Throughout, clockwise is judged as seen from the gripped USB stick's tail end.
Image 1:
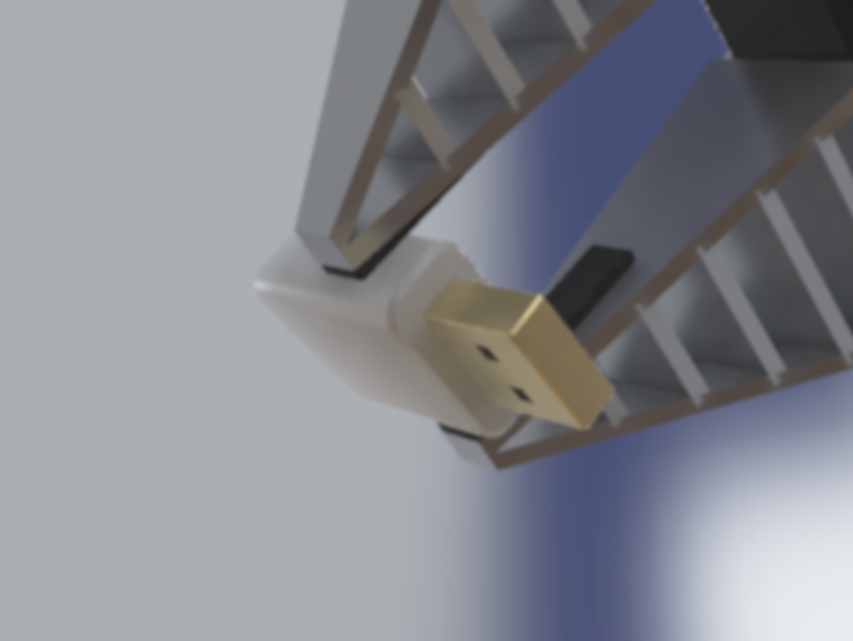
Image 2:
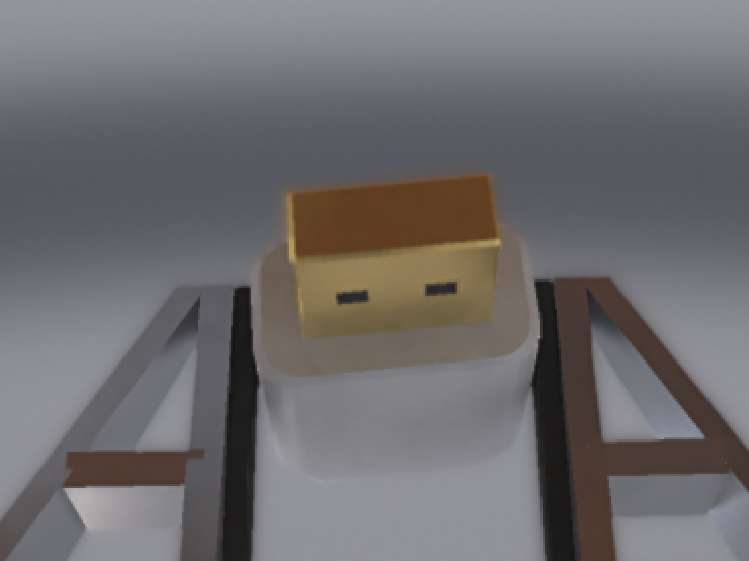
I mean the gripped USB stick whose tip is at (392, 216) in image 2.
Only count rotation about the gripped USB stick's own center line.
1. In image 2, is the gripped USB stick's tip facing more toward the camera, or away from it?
Toward

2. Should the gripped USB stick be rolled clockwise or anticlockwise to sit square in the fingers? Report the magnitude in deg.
5° anticlockwise
